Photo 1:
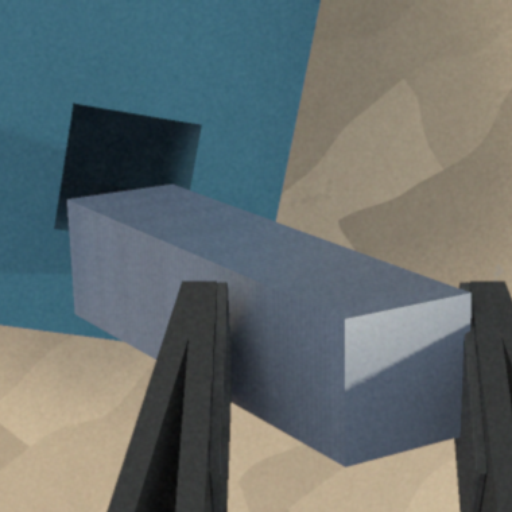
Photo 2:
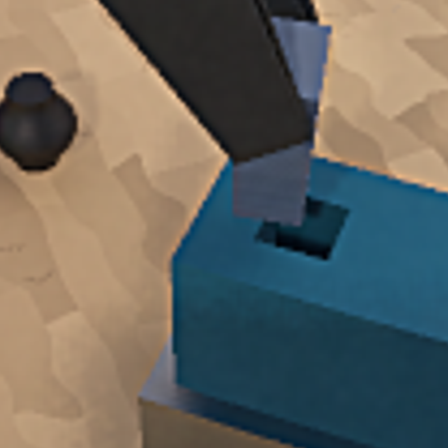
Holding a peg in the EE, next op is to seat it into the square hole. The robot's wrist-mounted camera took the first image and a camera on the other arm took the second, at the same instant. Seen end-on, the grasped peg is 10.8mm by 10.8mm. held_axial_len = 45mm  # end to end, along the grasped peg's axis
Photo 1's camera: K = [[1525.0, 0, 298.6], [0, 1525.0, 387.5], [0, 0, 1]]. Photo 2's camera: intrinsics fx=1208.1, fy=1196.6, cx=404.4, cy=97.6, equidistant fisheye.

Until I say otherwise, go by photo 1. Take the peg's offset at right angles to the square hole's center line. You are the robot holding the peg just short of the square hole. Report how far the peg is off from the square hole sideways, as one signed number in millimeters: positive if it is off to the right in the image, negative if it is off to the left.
-2 mm
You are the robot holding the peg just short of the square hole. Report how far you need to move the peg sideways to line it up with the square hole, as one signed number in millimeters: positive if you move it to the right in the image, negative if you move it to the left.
+2 mm
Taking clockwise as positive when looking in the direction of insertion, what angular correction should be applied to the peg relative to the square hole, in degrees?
12°
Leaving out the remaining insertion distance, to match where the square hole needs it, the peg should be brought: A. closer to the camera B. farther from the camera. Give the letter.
A
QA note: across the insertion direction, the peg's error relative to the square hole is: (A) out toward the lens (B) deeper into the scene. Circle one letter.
B
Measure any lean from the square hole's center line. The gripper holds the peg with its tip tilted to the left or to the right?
The tip is tilted to the left.
